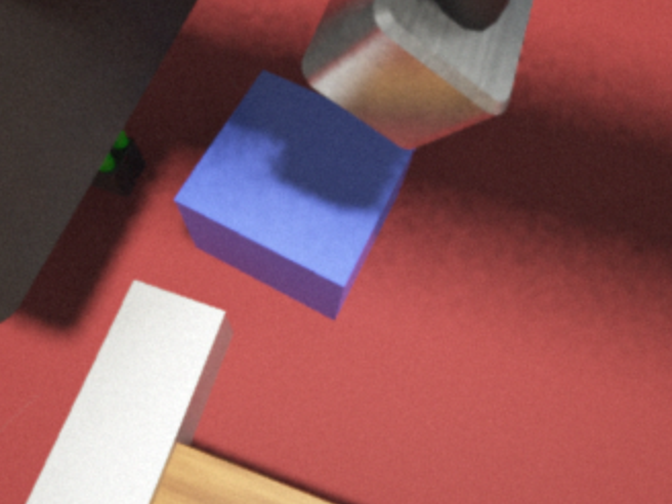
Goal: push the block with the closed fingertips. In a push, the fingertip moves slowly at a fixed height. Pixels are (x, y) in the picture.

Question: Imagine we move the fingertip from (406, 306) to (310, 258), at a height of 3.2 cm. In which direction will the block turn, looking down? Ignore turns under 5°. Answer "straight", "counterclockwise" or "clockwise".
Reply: clockwise
